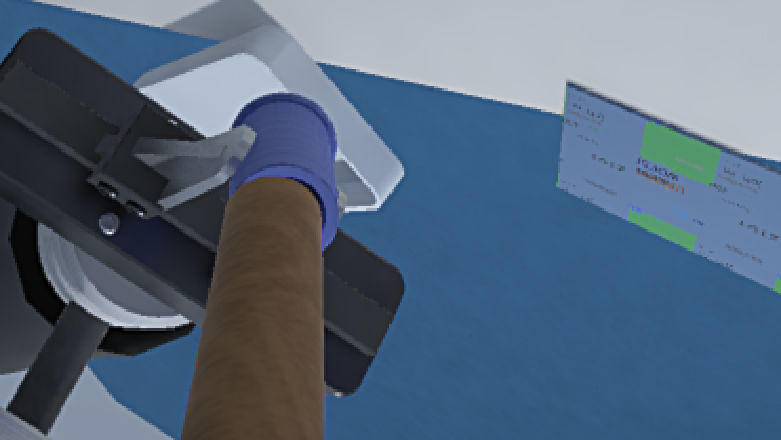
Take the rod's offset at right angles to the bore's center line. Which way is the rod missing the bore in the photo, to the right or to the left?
It's missing it to the left.
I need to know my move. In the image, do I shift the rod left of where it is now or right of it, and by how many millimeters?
Right of it, 2 mm
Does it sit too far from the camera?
No.
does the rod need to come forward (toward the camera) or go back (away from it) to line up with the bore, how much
back, 11 mm
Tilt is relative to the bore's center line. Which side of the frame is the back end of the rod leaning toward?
Left
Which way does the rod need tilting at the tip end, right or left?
Left
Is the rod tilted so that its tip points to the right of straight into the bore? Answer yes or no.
yes
